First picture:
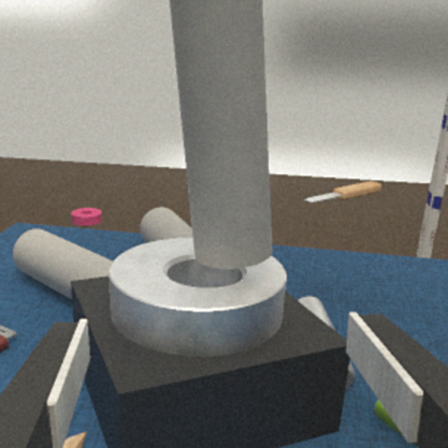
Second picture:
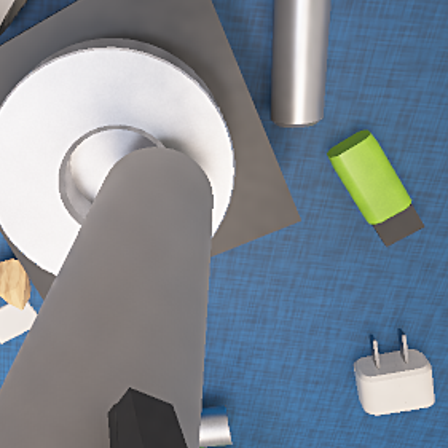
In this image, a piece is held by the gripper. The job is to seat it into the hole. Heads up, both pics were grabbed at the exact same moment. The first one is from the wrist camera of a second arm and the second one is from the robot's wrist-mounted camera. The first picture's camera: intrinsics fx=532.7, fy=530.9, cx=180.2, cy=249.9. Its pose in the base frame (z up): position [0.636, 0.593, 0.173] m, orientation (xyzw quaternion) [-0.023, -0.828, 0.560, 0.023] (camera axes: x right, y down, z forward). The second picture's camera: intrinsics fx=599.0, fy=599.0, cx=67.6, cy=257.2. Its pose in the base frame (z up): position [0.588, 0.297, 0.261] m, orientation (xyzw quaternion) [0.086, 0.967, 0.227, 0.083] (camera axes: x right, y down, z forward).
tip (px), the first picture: [233, 252]
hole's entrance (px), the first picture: [204, 269]
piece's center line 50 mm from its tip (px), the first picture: [225, 145]
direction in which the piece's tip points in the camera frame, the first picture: [0.10, 0.92, 0.38]
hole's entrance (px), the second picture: [116, 183]
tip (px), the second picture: [156, 201]
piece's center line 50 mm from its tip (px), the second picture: [135, 279]
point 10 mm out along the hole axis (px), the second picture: [115, 194]
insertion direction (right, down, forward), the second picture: [0.12, -0.45, 0.88]
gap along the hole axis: 10.2 mm
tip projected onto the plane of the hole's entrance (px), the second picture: [155, 189]
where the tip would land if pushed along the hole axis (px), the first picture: [232, 272]
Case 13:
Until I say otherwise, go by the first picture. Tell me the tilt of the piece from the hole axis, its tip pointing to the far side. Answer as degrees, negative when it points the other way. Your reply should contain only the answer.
1
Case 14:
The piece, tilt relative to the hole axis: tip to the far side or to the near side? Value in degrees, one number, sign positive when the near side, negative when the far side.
-1
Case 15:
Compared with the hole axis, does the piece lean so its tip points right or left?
right
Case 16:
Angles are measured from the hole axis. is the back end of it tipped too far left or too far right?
left
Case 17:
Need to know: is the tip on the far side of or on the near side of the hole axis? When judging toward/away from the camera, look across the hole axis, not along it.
near side
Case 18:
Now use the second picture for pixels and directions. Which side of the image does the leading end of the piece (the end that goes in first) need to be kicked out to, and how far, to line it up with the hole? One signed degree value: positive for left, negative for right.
6°
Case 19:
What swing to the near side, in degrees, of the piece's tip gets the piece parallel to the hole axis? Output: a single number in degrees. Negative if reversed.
-2
